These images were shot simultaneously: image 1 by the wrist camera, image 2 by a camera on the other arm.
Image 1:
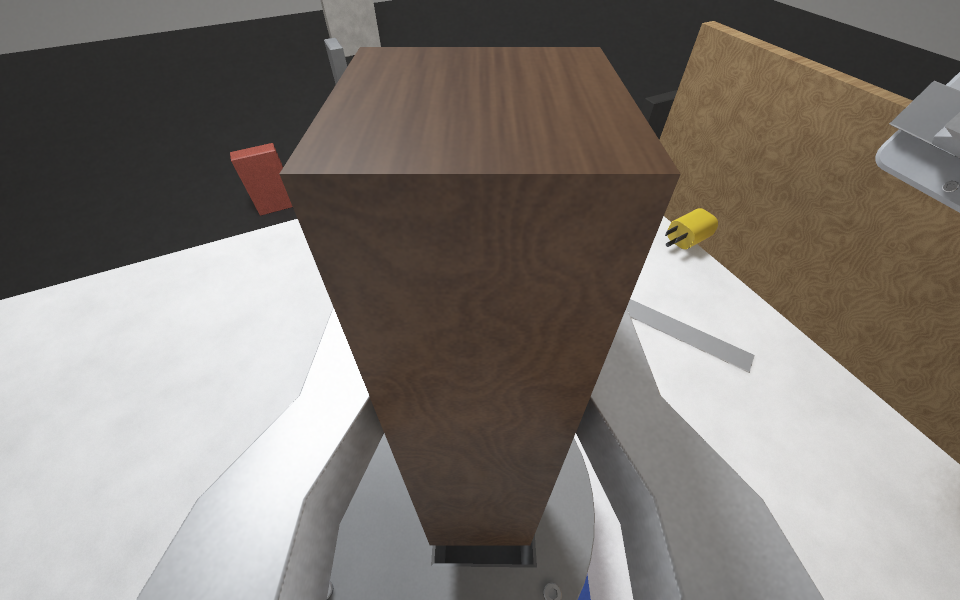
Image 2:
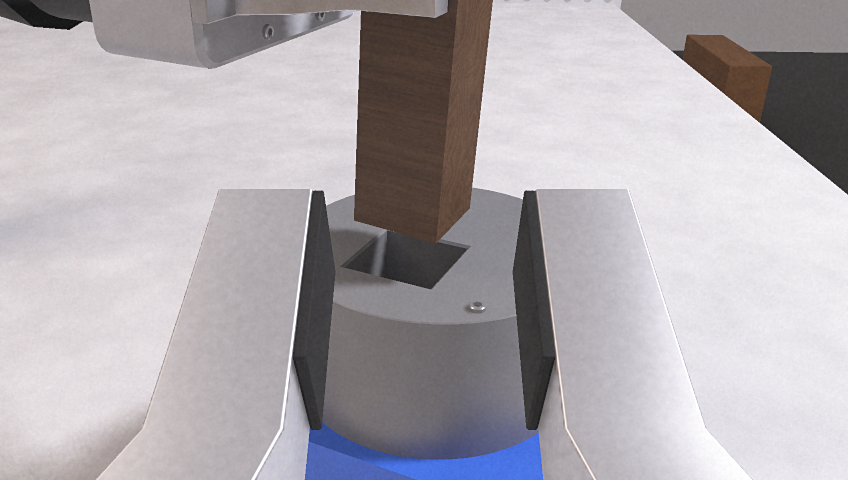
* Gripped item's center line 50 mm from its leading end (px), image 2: (423, 83)

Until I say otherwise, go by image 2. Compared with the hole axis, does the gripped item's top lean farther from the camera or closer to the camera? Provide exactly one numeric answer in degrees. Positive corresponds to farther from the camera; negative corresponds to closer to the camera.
-1

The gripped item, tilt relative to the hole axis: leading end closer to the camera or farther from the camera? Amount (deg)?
Farther, 1 degree
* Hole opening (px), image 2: (407, 255)
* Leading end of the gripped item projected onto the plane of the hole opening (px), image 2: (412, 255)
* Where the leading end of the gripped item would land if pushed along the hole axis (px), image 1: (479, 503)
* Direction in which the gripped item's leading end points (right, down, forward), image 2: [-0.07, 0.88, 0.48]
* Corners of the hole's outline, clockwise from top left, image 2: (343, 265), (387, 228), (467, 246), (430, 287)
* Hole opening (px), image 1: (484, 508)
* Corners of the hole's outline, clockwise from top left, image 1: (441, 460), (527, 461), (533, 564), (434, 562)
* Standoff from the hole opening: 17.2 mm
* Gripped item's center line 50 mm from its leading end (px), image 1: (479, 429)

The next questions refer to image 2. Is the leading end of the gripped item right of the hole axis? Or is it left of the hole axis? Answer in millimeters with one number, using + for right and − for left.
2.1

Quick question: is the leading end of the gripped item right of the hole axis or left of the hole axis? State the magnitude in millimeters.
Right, 2.1 mm
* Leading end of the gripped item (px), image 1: (479, 492)
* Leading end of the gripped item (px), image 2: (413, 214)

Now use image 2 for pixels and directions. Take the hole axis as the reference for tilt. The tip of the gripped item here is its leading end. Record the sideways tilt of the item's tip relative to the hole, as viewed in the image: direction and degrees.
Left, 3°

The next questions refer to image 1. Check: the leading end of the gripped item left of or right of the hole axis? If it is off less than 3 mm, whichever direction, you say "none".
none
